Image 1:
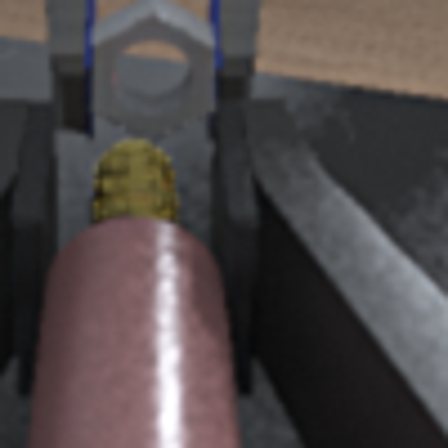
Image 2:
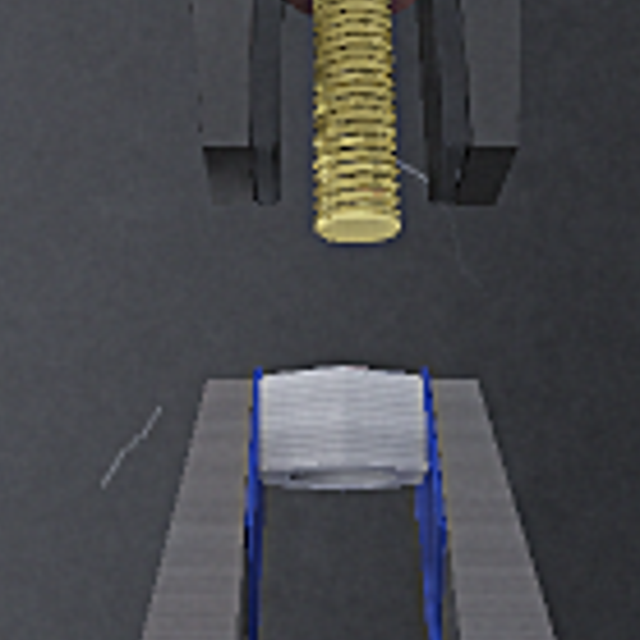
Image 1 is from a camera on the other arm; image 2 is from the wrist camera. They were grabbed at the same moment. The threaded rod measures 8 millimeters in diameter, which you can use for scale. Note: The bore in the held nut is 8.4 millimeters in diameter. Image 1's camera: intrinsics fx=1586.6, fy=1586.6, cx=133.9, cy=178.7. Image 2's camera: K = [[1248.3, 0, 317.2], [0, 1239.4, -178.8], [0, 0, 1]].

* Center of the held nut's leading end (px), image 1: (152, 79)
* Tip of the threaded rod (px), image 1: (134, 176)
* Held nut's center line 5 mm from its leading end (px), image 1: (152, 63)
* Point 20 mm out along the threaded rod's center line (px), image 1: (134, 102)
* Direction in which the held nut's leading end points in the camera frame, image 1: [-0.01, 0.40, -0.91]
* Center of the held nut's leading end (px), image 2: (341, 384)
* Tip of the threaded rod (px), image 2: (357, 230)
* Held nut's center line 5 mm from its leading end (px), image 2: (342, 452)
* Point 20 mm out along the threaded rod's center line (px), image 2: (364, 474)
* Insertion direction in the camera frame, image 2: [-0.01, -0.82, 0.58]
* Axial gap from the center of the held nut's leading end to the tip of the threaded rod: 1.41 cm
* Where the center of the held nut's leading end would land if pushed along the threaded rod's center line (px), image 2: (338, 213)
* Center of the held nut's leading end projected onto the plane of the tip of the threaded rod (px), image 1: (154, 129)
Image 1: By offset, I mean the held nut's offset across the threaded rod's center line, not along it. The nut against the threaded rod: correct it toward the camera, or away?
away
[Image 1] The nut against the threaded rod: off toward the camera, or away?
toward the camera
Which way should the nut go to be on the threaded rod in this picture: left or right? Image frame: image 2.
right
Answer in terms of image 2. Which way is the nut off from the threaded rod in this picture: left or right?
left
